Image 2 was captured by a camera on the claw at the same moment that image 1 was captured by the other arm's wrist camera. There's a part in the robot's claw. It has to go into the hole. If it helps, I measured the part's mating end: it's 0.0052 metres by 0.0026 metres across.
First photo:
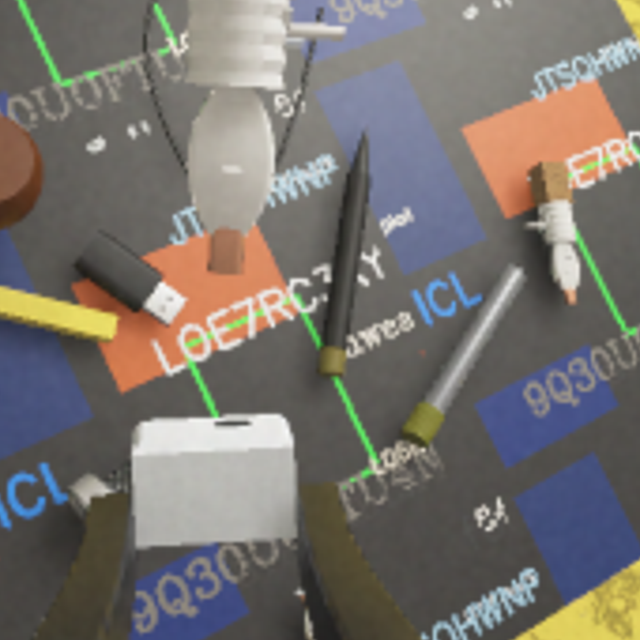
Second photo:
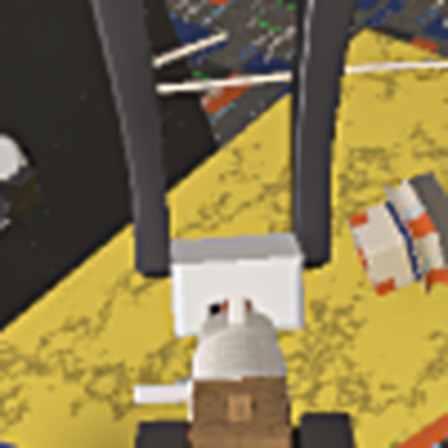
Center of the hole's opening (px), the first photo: (232, 423)
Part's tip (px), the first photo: (225, 272)
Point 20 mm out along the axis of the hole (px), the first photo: (226, 299)
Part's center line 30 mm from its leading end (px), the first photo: (235, 61)
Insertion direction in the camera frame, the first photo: [0.04, 0.98, 0.18]
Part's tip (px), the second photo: (237, 304)
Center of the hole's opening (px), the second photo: (223, 310)
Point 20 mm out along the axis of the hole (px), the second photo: (233, 352)
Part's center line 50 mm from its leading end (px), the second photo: (241, 438)
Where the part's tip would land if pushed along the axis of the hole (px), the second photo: (223, 254)
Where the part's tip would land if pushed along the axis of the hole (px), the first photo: (232, 444)

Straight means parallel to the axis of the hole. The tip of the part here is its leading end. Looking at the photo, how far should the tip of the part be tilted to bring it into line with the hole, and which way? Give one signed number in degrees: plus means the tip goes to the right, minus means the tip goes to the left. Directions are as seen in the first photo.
5.0°

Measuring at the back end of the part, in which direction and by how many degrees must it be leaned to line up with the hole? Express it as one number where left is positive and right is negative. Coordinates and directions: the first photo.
+5.0°

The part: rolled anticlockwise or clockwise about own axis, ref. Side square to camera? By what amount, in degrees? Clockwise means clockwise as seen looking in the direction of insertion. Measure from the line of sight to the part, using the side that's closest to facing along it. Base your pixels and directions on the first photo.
Hard to tell from this view: probably between 11.0 degrees clockwise and 39.0 degrees anticlockwise. I'd look again from closer, or from another side.

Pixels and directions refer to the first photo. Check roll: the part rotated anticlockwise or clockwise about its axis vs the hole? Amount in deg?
Hard to tell from this view: somewhere between 28.0 degrees clockwise and 14.0 degrees anticlockwise. A closer look or another angle would help.

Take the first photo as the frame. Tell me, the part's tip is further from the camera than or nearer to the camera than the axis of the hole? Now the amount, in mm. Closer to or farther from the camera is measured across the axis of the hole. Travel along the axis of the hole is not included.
Nearer, 11 mm

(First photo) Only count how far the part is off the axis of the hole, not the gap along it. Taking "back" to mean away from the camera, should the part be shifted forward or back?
back

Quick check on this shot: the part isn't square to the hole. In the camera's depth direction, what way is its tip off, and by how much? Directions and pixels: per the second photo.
Away from the camera, 1.5°

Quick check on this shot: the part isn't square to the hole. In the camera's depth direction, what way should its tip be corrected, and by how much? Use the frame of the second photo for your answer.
Toward the camera, 1.5°
